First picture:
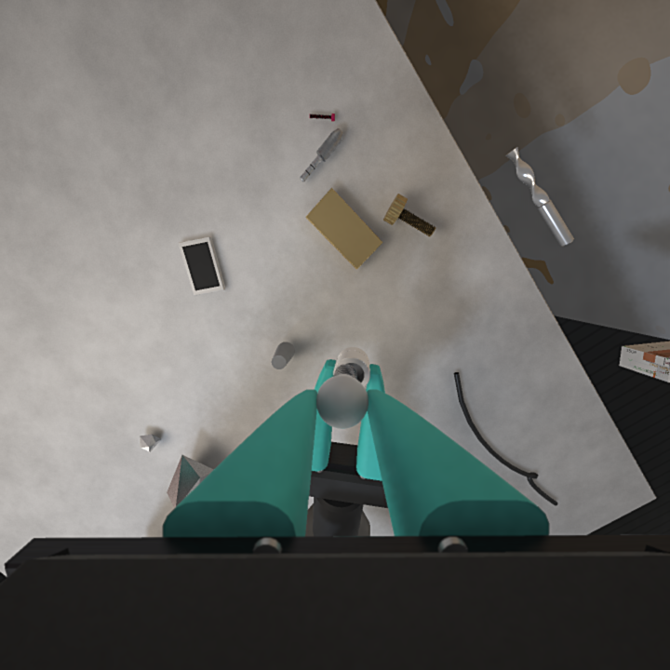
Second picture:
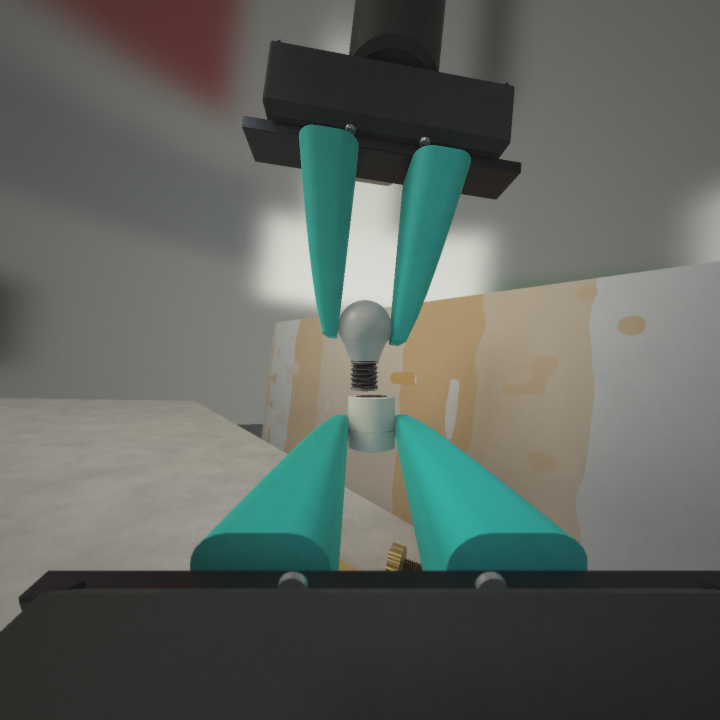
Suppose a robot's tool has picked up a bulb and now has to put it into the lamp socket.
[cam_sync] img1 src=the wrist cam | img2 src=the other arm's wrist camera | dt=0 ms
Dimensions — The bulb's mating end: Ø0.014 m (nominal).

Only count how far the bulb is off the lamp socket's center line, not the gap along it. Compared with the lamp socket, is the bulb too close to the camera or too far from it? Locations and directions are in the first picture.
Too close
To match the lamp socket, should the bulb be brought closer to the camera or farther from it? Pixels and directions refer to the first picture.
Farther
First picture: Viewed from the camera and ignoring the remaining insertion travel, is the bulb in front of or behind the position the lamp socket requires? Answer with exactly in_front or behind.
in_front
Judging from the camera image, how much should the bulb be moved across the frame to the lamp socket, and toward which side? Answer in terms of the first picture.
3.5 mm toward the right
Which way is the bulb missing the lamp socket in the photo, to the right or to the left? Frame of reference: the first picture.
It's missing it to the left.
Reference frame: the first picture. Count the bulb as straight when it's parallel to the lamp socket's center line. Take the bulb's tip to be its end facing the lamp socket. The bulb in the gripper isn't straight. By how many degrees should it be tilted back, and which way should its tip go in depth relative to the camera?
5°, tip away from the camera
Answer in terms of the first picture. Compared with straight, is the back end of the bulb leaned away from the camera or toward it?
Away from the camera
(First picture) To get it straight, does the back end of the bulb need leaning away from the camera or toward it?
Toward the camera
